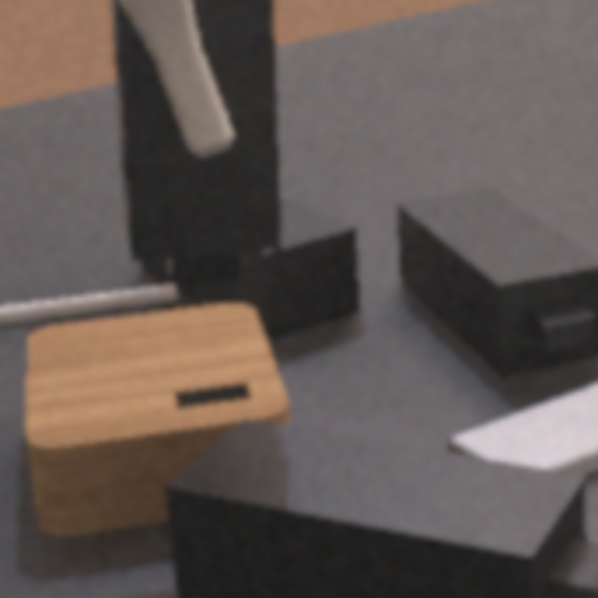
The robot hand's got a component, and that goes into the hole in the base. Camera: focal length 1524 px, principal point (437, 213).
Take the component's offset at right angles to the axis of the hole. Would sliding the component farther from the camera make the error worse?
No
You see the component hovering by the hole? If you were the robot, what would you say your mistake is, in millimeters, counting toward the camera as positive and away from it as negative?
+4 mm
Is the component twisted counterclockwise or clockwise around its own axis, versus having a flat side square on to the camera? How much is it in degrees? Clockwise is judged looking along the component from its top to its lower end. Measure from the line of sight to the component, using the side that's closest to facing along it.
5° counterclockwise
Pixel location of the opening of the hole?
(212, 395)
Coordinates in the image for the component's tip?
(203, 277)
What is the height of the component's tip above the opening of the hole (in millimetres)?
25
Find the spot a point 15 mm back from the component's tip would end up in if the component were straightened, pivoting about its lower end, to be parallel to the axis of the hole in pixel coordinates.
(196, 198)
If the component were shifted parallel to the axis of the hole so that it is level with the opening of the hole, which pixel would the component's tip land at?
(215, 403)
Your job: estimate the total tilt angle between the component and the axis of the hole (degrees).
2
